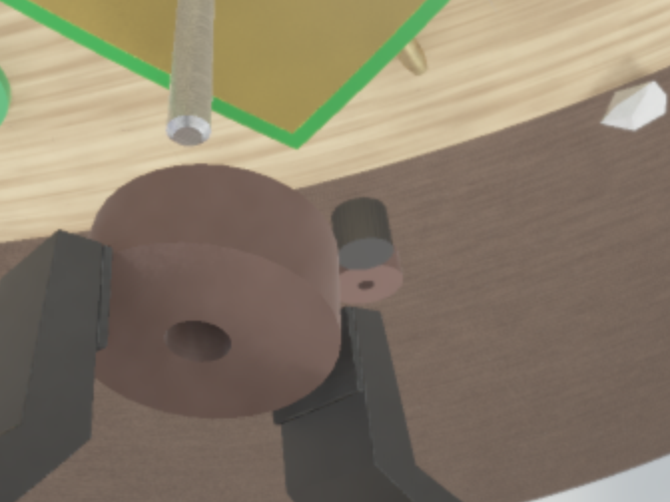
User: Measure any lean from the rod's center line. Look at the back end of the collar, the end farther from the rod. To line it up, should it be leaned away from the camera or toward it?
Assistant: Away
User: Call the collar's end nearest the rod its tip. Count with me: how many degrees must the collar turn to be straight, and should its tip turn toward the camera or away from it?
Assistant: 12 degrees, toward the camera.
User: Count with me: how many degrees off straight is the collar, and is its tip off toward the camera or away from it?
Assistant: 12 degrees, away from the camera.
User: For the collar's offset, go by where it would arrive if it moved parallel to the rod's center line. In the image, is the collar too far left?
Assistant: No
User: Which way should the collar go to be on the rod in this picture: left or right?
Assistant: left
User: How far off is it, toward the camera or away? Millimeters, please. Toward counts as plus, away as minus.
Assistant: -7 mm
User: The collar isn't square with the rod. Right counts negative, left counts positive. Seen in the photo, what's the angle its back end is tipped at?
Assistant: 6°
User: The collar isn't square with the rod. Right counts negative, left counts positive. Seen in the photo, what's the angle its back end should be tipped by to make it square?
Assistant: -6°
